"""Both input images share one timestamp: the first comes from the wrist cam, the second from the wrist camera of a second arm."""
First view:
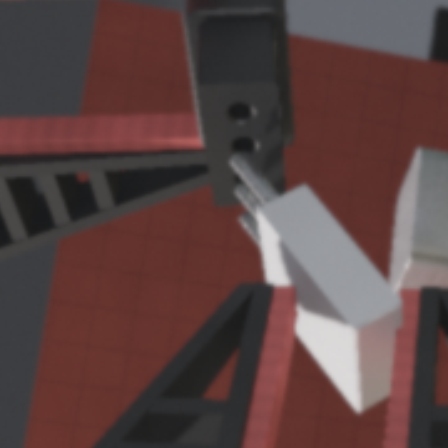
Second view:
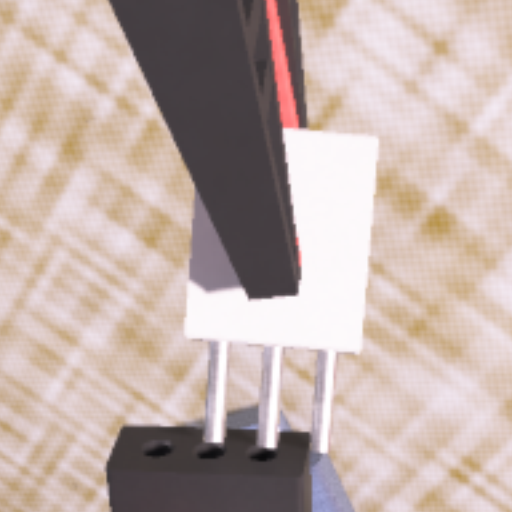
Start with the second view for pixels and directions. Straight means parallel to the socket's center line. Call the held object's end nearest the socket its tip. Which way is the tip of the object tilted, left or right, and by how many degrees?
Left, 7 degrees
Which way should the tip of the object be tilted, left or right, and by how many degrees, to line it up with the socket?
Right, 7 degrees
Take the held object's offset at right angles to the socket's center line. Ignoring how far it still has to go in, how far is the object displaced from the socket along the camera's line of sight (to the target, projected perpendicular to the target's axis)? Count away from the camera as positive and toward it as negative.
-1.5 mm
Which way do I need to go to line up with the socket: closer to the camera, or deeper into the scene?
Deeper into the scene.
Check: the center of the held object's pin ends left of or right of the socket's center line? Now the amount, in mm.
5.4 mm right
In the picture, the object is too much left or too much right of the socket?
Too much right
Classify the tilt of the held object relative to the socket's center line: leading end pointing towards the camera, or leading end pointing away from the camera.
towards
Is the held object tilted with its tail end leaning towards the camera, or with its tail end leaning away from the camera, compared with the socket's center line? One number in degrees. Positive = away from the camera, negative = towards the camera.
28
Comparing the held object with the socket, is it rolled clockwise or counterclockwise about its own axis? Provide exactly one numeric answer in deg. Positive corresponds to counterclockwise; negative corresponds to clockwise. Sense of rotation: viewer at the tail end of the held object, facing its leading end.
2
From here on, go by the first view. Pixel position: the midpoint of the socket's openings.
(244, 147)
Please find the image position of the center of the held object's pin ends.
(243, 188)
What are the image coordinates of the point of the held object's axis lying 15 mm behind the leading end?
(311, 274)
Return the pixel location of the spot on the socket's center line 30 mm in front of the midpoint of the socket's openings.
(251, 355)
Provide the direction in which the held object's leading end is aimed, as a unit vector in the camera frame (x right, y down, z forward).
[-0.59, -0.68, 0.44]
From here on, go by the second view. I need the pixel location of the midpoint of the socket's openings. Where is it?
(209, 450)
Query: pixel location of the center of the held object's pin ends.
(266, 446)
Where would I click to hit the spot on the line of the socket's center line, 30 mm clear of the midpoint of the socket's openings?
(189, 140)
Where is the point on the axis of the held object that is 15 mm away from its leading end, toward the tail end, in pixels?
(279, 286)
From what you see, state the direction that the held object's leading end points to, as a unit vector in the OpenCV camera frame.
[-0.09, 0.99, 0.14]
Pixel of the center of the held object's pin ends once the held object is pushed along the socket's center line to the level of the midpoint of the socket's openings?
(267, 455)
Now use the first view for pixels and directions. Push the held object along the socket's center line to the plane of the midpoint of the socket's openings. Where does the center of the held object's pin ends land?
(243, 182)
